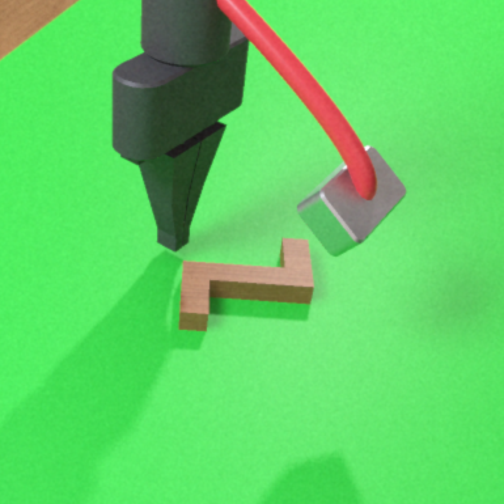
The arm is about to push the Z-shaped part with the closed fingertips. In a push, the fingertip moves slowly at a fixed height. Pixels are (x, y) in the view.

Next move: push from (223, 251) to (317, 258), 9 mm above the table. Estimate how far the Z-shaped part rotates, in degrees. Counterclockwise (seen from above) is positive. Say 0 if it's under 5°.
-22
